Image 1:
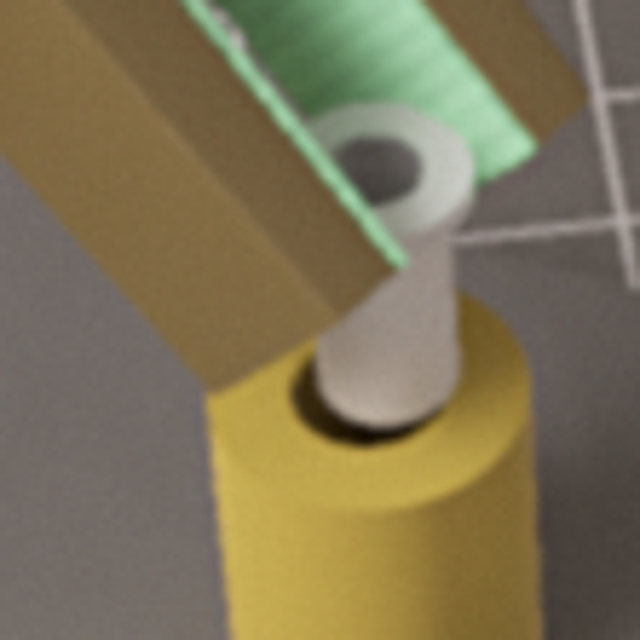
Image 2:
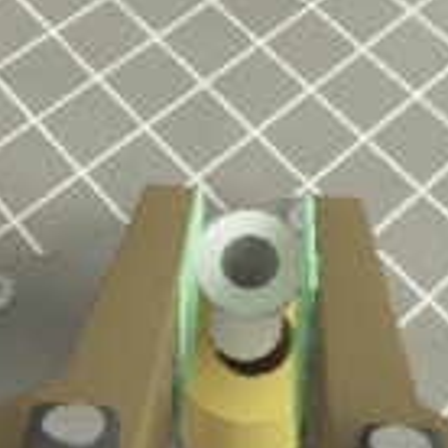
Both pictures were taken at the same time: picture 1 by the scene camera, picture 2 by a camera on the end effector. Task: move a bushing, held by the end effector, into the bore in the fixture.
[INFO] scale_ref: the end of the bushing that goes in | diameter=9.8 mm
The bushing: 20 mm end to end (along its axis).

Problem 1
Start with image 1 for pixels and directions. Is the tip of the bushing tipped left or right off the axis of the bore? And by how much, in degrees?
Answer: 0°
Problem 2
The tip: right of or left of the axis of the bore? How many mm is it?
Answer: right, 1.5 mm
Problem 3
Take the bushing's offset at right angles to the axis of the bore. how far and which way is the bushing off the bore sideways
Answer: 1.5 mm right
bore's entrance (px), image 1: [369, 388]
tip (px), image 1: [388, 372]
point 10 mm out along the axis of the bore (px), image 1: [361, 290]
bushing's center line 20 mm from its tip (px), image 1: [374, 170]
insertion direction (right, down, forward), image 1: [0.02, 0.74, 0.67]
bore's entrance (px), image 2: [251, 335]
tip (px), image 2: [245, 323]
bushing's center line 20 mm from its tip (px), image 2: [249, 261]
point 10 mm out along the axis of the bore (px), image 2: [254, 307]
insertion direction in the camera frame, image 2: [-0.05, 0.60, 0.80]
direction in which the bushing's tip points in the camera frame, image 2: [-0.05, 0.60, 0.80]
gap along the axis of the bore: 1.6 mm
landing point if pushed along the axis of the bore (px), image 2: [245, 327]
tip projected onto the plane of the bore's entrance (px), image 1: [389, 387]
